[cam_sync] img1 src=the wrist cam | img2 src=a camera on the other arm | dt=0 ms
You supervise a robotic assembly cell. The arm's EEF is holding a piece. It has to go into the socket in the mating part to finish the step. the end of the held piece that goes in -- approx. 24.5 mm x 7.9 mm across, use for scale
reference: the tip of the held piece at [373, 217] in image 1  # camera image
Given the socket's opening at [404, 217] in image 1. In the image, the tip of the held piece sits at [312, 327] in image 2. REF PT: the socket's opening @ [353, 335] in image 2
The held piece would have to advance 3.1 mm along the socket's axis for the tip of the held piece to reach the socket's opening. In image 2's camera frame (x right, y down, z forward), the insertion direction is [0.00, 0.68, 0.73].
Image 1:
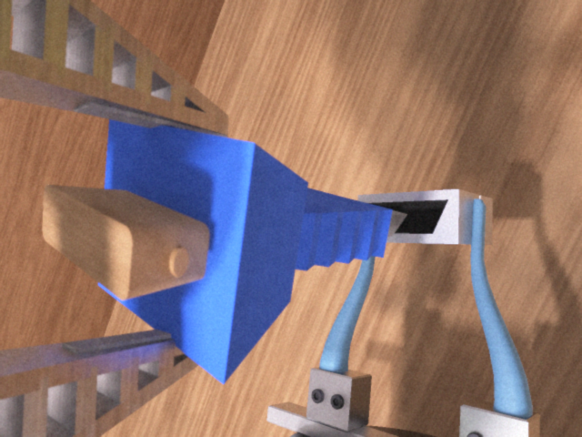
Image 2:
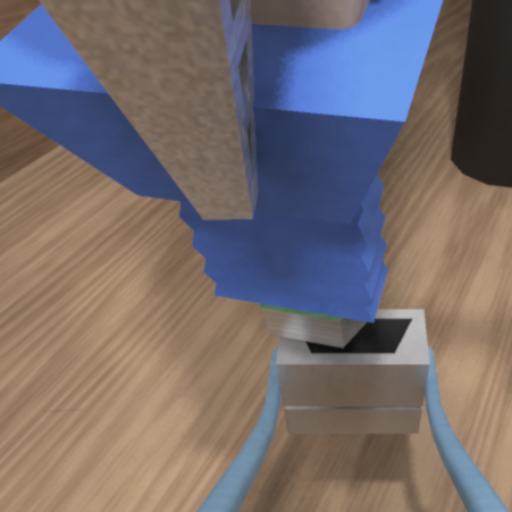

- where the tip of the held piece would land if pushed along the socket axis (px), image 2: [312, 335]
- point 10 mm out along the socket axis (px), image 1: [388, 215]
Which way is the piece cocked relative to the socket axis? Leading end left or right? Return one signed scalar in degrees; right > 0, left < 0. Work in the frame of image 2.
5
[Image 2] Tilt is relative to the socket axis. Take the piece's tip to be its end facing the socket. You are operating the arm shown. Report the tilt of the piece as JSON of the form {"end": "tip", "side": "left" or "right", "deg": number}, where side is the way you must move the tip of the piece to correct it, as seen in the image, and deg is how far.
{"end": "tip", "side": "left", "deg": 5}
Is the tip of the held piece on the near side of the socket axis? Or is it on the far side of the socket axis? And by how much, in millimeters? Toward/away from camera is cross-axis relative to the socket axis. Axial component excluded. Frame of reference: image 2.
far side, 1 mm
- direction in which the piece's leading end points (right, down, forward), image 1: [0.70, -0.04, 0.71]
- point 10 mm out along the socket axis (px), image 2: [353, 307]
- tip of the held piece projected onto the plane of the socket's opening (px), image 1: [377, 218]
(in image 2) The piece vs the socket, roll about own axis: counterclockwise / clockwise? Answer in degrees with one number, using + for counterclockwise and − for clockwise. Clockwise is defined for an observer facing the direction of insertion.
-14
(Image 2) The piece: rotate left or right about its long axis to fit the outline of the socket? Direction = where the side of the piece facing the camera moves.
right
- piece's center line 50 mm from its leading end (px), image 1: [252, 224]
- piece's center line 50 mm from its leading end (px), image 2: [270, 154]
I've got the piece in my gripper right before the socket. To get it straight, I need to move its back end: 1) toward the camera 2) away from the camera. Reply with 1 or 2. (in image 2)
2
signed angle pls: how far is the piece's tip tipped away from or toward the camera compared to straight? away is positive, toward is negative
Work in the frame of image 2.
+5°
